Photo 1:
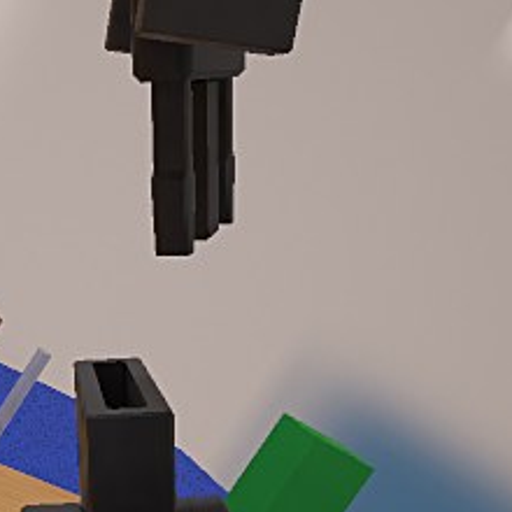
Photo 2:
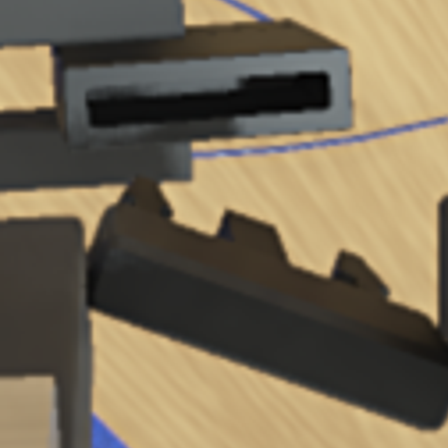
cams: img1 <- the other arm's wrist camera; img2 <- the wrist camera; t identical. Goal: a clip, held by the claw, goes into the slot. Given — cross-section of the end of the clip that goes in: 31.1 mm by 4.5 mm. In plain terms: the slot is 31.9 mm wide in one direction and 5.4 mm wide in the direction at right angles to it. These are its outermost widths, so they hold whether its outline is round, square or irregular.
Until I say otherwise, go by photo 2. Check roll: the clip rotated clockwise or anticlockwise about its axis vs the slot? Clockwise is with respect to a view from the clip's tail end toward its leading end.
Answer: clockwise

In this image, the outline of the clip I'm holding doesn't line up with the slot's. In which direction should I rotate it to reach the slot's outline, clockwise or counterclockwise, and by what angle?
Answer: Counterclockwise, 23.4°.

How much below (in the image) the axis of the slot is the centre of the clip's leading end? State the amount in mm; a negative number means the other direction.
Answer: 12.1

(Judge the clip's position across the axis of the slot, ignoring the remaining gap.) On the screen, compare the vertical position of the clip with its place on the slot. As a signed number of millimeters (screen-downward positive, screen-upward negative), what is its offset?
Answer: +12.1 mm

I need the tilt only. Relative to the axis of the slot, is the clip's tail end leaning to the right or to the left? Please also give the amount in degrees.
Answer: left, 6.0 degrees

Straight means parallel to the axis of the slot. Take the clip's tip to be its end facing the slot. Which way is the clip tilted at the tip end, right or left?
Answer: Right

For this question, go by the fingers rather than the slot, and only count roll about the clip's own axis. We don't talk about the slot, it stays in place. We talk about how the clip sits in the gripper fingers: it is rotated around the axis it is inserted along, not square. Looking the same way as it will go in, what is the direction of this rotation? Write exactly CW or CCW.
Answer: CW
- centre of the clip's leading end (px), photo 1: (197, 237)
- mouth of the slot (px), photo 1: (117, 382)
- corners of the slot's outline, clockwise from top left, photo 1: (91, 362), (125, 360), (149, 407), (106, 409)
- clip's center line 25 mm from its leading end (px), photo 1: (194, 52)
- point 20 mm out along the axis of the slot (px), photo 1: (111, 243)
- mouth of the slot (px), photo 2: (209, 99)
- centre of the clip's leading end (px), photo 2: (243, 233)
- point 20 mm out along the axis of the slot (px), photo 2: (237, 128)
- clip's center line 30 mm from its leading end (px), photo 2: (268, 317)
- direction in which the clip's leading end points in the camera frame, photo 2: [0.01, -0.04, 1.00]
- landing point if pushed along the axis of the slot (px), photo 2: (214, 192)
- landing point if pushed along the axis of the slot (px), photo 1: (201, 378)

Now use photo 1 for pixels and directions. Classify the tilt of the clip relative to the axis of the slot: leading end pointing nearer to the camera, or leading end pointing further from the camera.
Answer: further

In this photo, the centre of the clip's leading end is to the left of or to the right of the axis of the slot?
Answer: right

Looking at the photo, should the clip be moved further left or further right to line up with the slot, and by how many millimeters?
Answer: Further left, 12.1 mm
